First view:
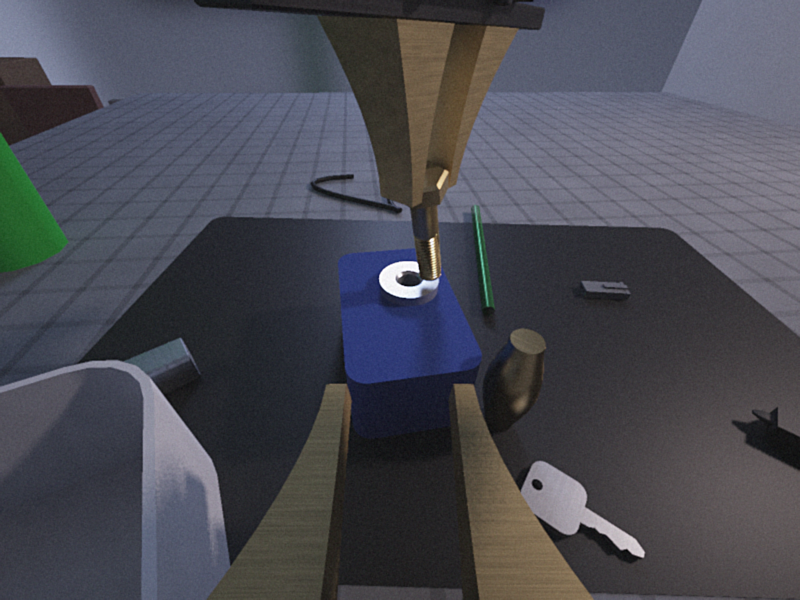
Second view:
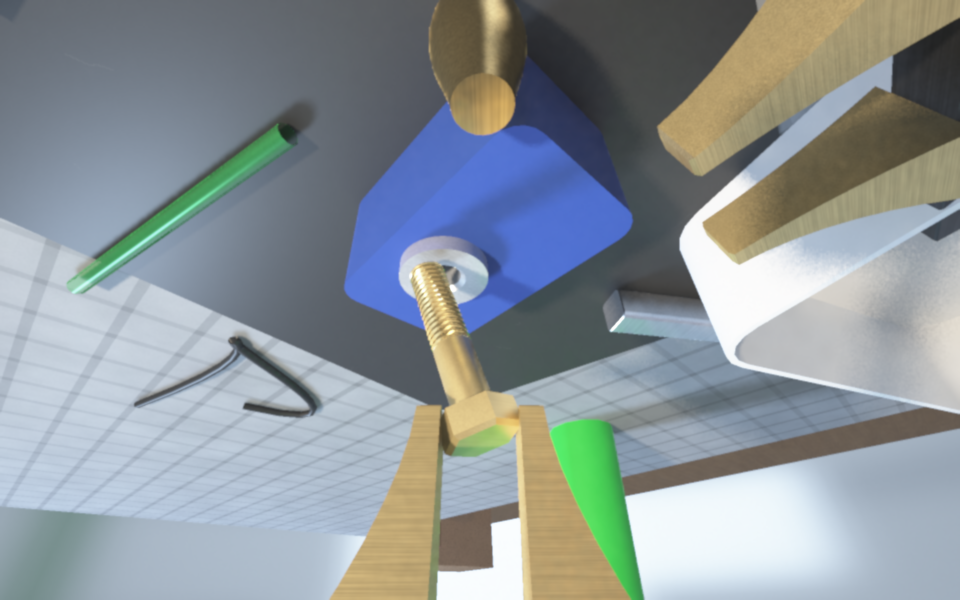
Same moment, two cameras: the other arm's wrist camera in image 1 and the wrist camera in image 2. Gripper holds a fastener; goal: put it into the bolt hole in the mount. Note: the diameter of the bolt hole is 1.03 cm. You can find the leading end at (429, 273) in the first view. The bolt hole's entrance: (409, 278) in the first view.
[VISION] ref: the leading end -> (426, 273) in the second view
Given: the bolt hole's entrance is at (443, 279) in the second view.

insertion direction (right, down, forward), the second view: [-0.04, -0.81, 0.59]
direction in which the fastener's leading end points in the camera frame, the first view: [0.13, 0.57, 0.81]
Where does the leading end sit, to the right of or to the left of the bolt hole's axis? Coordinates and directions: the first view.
right
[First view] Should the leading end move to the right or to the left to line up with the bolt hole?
left
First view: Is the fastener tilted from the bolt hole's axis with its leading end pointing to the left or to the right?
right
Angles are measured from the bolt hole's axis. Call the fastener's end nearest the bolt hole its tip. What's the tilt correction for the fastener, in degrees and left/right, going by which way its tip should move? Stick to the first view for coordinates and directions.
7° left
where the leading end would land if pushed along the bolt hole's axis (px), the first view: (429, 280)
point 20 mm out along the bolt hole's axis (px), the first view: (410, 239)
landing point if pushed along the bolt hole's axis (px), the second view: (427, 261)
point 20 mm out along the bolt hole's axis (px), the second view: (443, 336)
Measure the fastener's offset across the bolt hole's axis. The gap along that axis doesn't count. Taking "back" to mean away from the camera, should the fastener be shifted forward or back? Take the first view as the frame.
back
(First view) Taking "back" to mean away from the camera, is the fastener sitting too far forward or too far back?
too far forward
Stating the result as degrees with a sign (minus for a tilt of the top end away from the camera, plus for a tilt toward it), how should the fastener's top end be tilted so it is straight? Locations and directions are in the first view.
-15°
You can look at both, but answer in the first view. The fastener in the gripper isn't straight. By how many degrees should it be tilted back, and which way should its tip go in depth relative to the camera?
15°, tip toward the camera
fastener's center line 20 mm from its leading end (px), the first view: (426, 240)
